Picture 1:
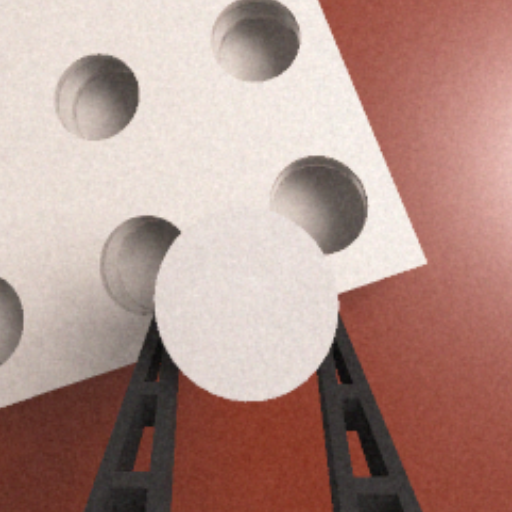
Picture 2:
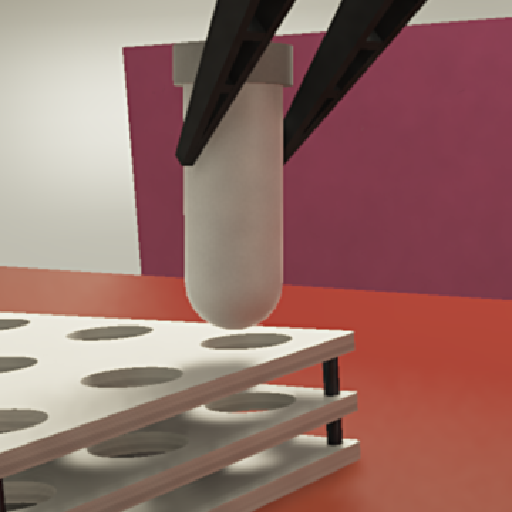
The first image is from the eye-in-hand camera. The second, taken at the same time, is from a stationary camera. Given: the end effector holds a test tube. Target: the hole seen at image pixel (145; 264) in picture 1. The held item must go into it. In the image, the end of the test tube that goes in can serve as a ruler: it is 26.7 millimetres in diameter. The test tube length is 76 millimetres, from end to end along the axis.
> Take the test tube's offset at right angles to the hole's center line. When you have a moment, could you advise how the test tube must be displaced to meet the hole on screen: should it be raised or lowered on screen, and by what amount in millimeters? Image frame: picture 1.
Raised, 7 mm

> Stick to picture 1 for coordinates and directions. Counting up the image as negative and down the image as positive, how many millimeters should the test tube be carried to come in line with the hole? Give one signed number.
-7 mm

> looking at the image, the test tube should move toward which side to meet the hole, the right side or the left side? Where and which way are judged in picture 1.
the left side

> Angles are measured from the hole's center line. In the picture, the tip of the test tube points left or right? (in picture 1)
left
